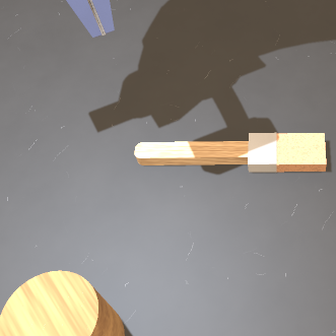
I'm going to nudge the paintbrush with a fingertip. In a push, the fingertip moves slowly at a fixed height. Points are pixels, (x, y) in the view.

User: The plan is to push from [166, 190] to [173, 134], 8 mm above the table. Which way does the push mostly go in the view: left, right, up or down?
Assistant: up

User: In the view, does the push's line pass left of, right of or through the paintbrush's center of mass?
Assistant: Left of it

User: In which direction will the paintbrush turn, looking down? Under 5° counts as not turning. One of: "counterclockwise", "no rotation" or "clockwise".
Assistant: clockwise
